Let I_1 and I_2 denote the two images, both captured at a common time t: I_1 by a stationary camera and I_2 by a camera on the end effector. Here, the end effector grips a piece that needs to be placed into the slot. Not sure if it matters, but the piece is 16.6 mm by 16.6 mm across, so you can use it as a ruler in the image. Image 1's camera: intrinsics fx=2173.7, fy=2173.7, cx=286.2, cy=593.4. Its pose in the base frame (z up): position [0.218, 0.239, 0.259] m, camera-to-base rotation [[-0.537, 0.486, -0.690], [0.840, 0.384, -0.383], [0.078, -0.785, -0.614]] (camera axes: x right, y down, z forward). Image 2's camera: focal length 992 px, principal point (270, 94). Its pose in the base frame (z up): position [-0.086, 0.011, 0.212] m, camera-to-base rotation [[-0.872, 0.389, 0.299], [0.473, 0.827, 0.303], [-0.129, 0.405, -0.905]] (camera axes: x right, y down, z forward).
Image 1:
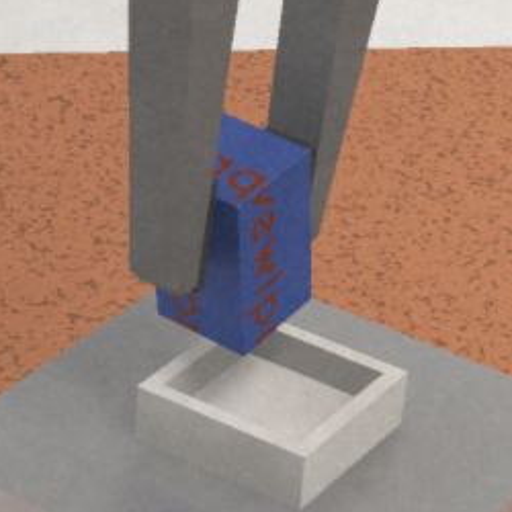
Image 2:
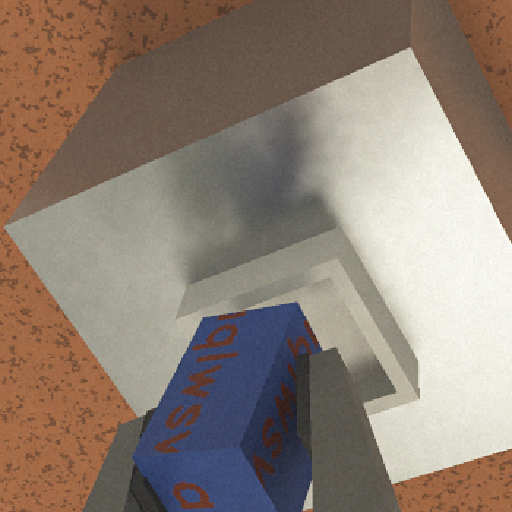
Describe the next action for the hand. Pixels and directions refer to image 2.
Tilt the piece's back end 8° right and 7° towards the camera, pivoting on its tip. Twist it 4° counterclockwise, as seen from its back end. Move the piece 0.004 m right and 0.008 m away from the camera. Then slide it straight in.
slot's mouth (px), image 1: (274, 378)
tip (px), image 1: (234, 306)
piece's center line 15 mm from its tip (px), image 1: (231, 227)
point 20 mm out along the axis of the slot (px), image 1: (284, 263)
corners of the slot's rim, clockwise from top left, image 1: (162, 384), (251, 319), (384, 373), (299, 442)
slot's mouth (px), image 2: (297, 359)
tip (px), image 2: (272, 350)
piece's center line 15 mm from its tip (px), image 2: (241, 425)
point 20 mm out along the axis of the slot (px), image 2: (282, 448)
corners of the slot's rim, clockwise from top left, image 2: (196, 326), (329, 277), (397, 392), (267, 434)
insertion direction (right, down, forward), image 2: [0.13, -0.41, 0.90]
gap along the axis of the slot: 0.009 m
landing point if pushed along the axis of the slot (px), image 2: (278, 316)
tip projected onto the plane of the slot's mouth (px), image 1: (231, 355)
